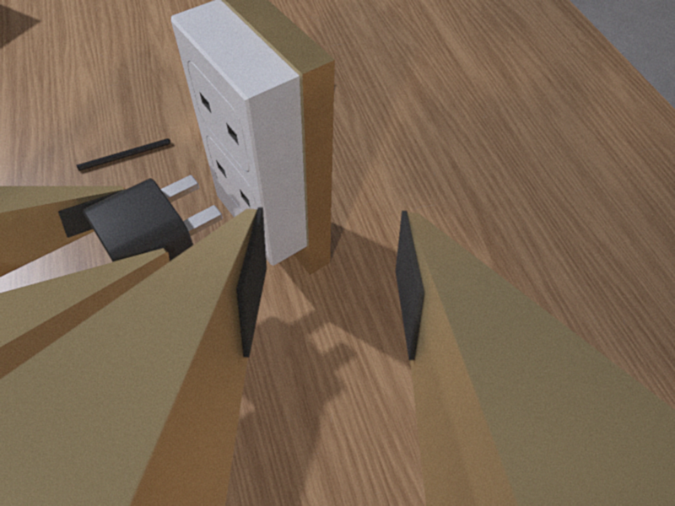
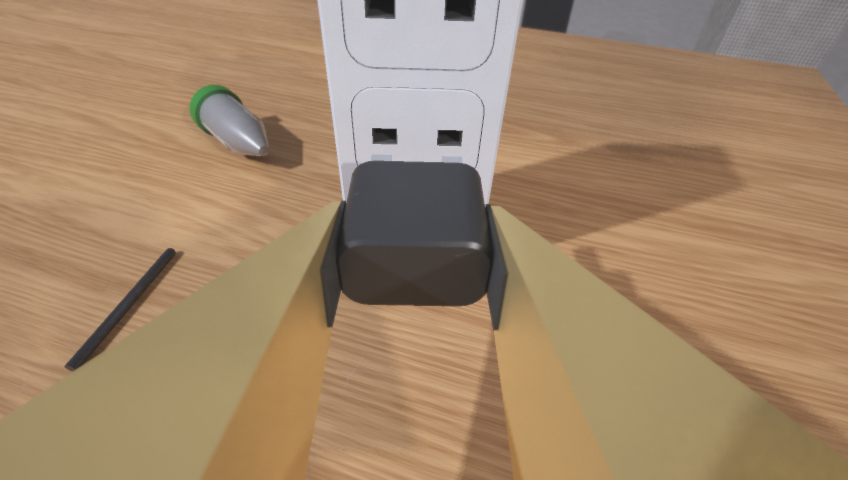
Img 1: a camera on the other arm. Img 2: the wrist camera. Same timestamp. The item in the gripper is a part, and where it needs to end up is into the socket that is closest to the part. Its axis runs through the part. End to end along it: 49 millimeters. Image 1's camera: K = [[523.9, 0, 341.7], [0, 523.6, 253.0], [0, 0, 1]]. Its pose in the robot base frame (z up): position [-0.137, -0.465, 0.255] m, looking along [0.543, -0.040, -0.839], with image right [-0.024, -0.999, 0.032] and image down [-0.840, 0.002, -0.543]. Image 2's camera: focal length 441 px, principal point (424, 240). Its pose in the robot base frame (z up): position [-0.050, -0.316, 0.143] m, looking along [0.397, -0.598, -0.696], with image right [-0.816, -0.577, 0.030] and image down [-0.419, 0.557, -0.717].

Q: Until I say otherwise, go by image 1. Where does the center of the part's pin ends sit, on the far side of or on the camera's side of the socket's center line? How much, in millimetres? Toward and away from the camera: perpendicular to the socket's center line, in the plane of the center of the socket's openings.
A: 0.0 mm

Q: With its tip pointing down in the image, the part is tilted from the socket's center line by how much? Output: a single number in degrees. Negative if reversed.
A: 0.0
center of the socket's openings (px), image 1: (232, 183)
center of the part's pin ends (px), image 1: (207, 196)
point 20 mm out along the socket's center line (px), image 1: (194, 202)
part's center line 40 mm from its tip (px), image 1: (125, 237)
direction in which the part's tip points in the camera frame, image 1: [0.80, -0.49, 0.35]
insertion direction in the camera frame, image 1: [0.80, -0.49, 0.35]
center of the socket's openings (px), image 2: (417, 137)
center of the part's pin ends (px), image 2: (416, 160)
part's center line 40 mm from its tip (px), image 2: (414, 250)
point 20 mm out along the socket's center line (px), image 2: (416, 171)
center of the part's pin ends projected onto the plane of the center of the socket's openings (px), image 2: (417, 137)
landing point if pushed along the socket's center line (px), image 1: (232, 183)
